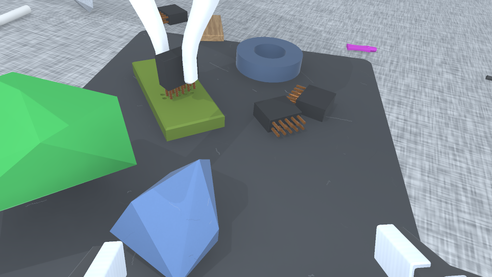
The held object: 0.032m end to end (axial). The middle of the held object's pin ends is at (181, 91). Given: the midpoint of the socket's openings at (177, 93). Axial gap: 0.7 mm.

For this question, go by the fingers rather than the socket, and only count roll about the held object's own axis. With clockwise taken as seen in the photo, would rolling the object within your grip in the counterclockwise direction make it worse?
No
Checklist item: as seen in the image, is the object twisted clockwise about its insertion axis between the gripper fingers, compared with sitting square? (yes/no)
Yes
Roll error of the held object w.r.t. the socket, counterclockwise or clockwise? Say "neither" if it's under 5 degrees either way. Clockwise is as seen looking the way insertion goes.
Counterclockwise
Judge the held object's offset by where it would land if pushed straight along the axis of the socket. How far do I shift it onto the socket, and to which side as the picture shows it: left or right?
2.8 mm to the left
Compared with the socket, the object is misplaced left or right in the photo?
Right
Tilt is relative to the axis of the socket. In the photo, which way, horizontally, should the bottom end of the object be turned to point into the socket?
Left
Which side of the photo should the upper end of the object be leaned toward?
The right.
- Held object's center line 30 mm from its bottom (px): (176, 54)
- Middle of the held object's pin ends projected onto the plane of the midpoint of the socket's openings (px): (181, 92)
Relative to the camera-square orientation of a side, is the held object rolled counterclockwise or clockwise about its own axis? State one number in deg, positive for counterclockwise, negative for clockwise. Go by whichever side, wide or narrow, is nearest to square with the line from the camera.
31
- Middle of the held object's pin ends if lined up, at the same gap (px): (177, 92)
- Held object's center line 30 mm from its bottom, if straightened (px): (178, 54)
